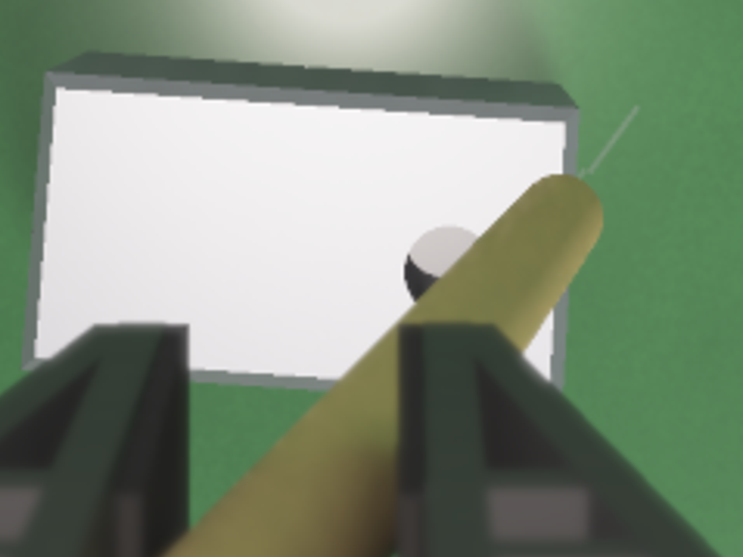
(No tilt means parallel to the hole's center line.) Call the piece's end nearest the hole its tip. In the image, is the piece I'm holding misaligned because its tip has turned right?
Yes
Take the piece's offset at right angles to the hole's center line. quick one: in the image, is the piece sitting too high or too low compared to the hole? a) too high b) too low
a
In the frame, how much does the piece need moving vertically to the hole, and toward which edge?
6.7 mm, toward the bottom edge
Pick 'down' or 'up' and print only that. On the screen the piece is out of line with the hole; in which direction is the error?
up
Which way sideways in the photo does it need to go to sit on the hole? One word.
left
